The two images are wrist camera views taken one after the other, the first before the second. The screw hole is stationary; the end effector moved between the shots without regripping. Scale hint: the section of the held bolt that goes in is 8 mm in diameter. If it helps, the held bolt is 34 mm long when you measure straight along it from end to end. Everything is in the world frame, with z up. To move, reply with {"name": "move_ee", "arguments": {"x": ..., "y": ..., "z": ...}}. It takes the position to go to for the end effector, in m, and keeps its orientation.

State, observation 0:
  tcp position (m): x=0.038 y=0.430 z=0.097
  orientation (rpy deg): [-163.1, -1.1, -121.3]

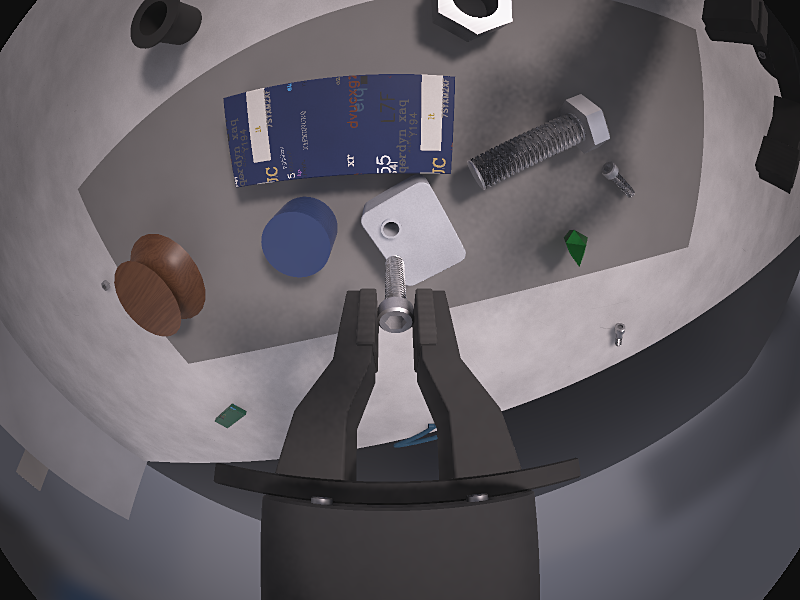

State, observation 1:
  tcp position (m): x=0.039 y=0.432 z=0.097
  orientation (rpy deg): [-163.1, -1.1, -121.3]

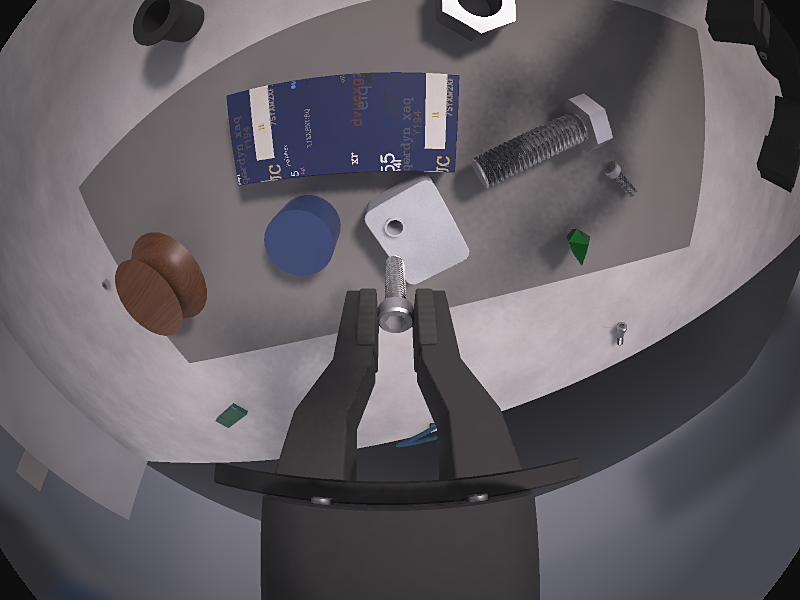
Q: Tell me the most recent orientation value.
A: [-163.1, -1.1, -121.3]

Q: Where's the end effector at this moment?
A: x=0.039 y=0.432 z=0.097

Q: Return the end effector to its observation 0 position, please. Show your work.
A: Now at x=0.039 y=0.432 z=0.097
Move by x=-0.001 y=-0.002 z=0.000
x: 0.039 - 0.001 = 0.038
y: 0.432 - 0.002 = 0.430
z: 0.097 + 0.000 = 0.097
So: {"name": "move_ee", "arguments": {"x": 0.038, "y": 0.430, "z": 0.097}}
